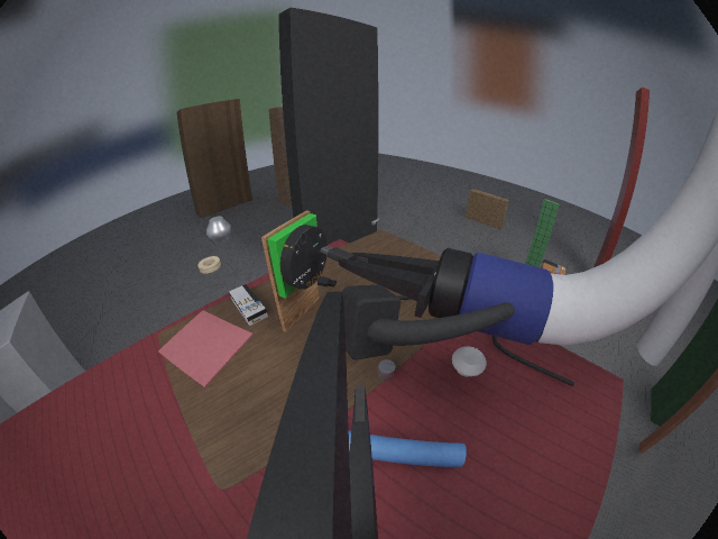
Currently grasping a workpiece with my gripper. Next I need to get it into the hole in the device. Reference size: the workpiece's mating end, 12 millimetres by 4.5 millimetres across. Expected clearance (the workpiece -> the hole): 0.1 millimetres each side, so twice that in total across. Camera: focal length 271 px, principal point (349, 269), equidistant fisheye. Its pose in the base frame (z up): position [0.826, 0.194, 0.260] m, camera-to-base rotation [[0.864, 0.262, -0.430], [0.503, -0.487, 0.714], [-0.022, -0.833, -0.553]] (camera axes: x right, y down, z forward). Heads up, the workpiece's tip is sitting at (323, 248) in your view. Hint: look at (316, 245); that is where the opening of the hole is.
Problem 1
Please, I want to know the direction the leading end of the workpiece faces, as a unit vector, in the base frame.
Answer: [-0.99, 0.10, 0.06]
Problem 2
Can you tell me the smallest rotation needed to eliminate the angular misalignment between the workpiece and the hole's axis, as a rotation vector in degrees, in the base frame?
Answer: [0, -3, 7]
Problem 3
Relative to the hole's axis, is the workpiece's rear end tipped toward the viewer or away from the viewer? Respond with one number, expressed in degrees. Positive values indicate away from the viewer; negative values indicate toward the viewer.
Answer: -4
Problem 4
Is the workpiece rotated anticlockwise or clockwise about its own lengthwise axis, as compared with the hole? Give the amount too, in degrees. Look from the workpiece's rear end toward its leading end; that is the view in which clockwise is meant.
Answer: Unclear from this view: somewhere between 23 degrees clockwise and 25 degrees anticlockwise. A closer look or another angle would help.
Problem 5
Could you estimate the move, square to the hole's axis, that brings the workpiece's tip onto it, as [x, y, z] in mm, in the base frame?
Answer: [0.0, -0.6, 2.0]
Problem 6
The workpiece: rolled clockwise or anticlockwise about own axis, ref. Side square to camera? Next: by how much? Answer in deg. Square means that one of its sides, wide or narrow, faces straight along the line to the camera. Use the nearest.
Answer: Unclear from this view: somewhere between 3 degrees anticlockwise and 51 degrees anticlockwise. I'd look again from closer, or from another side.
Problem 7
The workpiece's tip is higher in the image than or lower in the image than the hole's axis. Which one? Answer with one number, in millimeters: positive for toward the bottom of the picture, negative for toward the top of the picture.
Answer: 1
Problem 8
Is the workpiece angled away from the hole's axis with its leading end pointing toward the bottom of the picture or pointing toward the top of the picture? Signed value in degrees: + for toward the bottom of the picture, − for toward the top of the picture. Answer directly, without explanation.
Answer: -7
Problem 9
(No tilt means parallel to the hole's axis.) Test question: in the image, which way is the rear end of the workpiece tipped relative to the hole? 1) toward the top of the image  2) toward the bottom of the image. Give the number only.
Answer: 2
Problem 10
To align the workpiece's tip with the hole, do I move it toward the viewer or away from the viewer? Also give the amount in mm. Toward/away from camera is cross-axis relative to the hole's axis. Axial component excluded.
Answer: Can't tell exactly from this view: somewhere between 6 mm toward and 5 mm away. I'd look again from closer, or from another side.
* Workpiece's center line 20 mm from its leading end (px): (337, 254)
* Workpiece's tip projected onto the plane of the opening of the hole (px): (316, 246)
